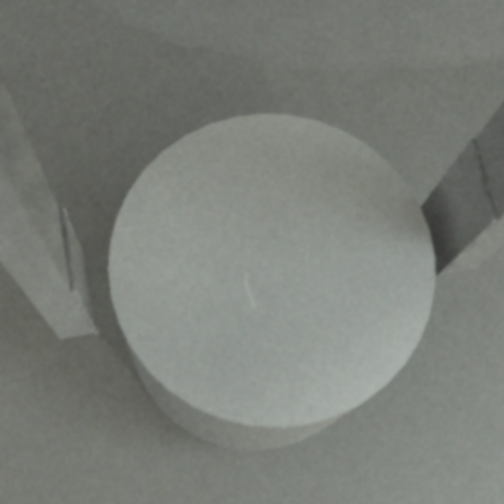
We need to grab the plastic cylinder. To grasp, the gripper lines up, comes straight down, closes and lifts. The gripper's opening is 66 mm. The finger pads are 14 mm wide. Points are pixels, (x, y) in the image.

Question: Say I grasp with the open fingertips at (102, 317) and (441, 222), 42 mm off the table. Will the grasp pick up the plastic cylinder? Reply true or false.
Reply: true
